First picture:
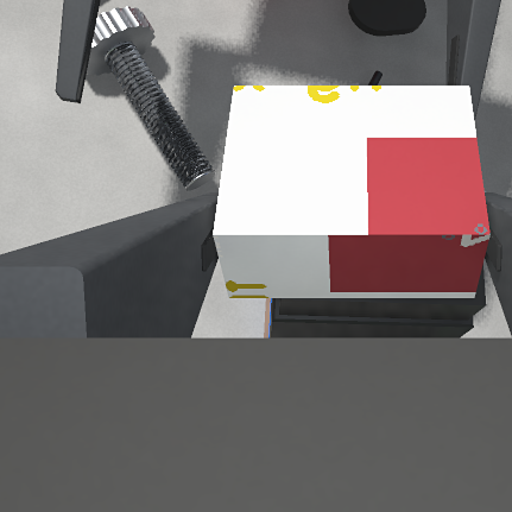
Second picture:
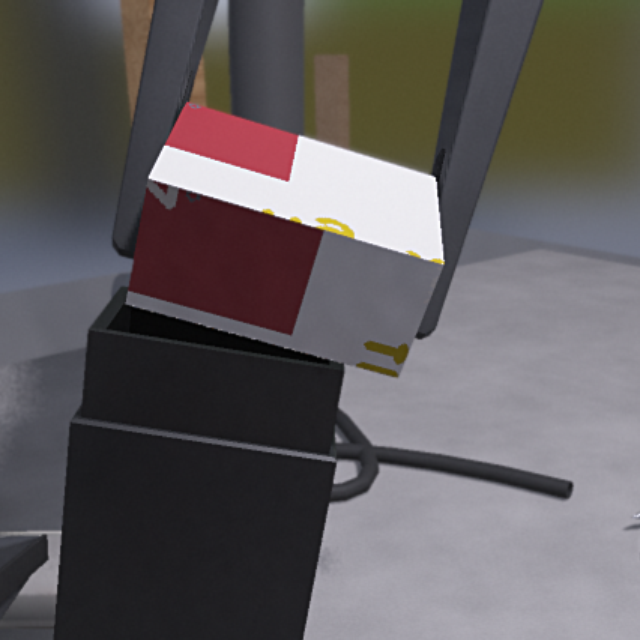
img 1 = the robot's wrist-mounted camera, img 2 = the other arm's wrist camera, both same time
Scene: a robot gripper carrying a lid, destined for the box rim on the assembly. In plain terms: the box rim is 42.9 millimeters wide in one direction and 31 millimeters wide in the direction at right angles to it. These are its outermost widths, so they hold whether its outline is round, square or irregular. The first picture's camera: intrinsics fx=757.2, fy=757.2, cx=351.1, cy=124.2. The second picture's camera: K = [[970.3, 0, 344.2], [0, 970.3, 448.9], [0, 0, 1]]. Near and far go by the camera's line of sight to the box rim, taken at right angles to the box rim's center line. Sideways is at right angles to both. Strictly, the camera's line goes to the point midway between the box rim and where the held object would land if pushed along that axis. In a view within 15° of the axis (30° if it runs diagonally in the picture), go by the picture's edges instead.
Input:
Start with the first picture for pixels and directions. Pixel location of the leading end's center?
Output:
(351, 222)
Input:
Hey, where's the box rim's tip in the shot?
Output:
(383, 230)
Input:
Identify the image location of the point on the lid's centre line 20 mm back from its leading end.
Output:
(351, 162)
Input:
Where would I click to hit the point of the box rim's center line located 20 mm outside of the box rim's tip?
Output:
(399, 198)
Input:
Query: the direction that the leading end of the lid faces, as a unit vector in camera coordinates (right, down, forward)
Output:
[0.00, 0.66, 0.75]
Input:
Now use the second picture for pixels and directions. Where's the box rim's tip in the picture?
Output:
(225, 325)
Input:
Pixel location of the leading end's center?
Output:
(274, 292)
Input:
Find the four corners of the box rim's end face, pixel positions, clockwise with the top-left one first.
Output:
(121, 285), (339, 321), (344, 370), (87, 329)
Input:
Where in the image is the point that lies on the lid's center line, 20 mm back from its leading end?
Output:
(303, 191)
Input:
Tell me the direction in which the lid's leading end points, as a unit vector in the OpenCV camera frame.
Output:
[-0.29, 0.75, 0.59]
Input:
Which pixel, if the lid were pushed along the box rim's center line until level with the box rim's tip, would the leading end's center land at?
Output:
(268, 330)
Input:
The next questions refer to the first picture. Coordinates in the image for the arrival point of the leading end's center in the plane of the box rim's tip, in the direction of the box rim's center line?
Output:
(347, 233)
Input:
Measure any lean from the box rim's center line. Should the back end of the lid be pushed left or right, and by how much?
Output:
Right, 11.6°
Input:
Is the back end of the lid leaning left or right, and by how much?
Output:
Left, 11.6°
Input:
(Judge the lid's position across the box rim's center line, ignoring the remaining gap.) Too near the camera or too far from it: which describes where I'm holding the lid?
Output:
Too near the camera.
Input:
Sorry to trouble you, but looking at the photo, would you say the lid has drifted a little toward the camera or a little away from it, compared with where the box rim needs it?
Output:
toward
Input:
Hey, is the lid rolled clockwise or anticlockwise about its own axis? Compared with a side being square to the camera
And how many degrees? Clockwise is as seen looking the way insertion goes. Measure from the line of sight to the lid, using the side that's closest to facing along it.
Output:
0.0°
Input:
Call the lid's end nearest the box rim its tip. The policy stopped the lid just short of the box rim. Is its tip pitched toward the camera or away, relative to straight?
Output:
Its tip is pitched toward the camera.
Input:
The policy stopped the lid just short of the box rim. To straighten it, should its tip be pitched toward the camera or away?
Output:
Its tip should be pitched away from the camera.
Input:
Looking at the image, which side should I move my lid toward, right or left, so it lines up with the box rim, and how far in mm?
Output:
Right, 6.9 mm
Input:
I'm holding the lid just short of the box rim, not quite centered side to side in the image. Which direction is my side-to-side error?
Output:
Leftward.
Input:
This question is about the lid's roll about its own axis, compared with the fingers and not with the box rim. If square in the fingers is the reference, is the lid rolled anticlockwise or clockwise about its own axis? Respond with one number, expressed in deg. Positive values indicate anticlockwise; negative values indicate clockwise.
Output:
0.0
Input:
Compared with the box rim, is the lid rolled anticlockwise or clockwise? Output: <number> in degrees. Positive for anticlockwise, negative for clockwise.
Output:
-0.5
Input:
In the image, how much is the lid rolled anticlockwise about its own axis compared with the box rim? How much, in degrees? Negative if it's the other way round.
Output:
-0.5
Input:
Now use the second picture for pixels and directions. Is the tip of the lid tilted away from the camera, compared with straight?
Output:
Yes
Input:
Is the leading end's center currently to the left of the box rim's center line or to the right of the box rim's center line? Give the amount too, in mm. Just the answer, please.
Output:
right, 7.8 mm
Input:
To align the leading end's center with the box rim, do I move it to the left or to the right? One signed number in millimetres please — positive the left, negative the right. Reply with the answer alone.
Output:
7.8
